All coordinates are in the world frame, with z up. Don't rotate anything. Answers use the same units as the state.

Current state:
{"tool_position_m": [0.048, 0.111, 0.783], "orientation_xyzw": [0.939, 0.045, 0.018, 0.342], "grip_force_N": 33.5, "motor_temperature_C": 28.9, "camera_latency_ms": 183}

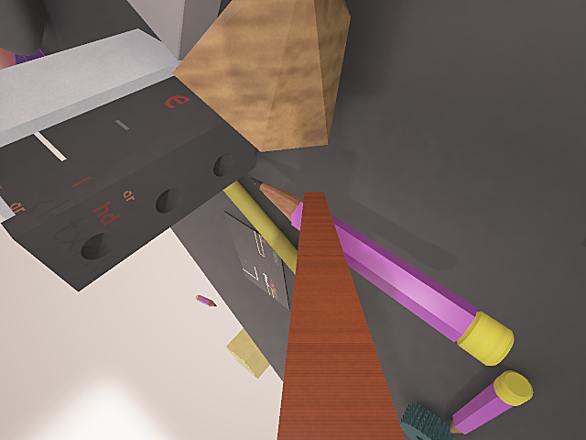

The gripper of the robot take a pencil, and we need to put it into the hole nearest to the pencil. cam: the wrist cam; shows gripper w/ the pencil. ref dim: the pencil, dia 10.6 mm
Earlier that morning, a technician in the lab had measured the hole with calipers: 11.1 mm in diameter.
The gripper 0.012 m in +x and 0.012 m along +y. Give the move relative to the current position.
[0.012, 0.012, 0.000]
